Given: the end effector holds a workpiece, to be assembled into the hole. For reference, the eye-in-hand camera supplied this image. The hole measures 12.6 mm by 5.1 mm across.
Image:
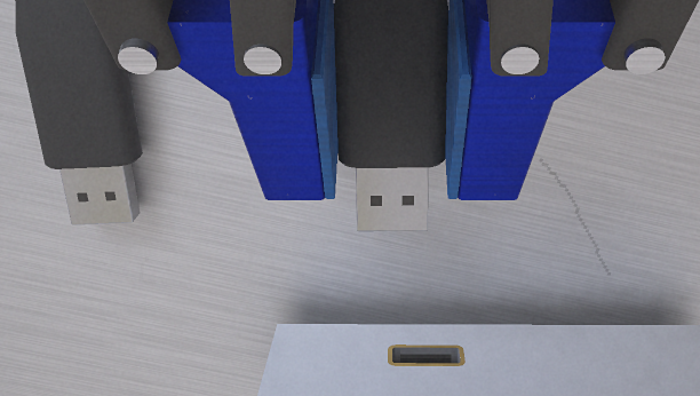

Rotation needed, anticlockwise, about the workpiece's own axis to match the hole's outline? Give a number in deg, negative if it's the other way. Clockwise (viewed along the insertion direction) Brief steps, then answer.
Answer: Across its tip, its midline runs from x=357, y=226 to x=427, y=226
Matched to the hole, that would run from x=357, y=226 to x=427, y=226
So it's rolled about 0°
So: 0

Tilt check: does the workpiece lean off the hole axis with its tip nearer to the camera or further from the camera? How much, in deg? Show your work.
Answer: If it were straight, the workpiece would be seen about 66° from end-on
It's seen about 66° from end-on
Its back end leans 66 - 66 = 0°
So: 0°

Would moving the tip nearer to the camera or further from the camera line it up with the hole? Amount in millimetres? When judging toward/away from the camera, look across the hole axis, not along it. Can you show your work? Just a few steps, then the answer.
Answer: Tip at x=392, y=226, hole at x=426, y=355
Gap along the axis ≈ 27.7 mm
Pushed straight in, it lands at x=392, y=363
Its miss has a component of 8.8 px nearer to the camera
Scale that way ≈ 3.13 px/mm
Offset = 8.8 / 3.13 = 2.8 mm
So: 2.8 mm further

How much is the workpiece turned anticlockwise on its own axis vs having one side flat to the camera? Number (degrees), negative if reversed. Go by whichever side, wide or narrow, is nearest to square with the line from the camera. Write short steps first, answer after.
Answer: Across its tip, its midline runs from x=357, y=226 to x=427, y=226
Square to the camera, that would run from x=357, y=226 to x=427, y=226
So it's rolled about 0°
So: 0
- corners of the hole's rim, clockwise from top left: x=392, y=347, x=458, y=347, x=460, y=363, x=392, y=363
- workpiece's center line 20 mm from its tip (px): x=391, y=113
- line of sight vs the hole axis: 56°
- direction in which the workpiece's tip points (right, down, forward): [0.01, 0.94, 0.35]
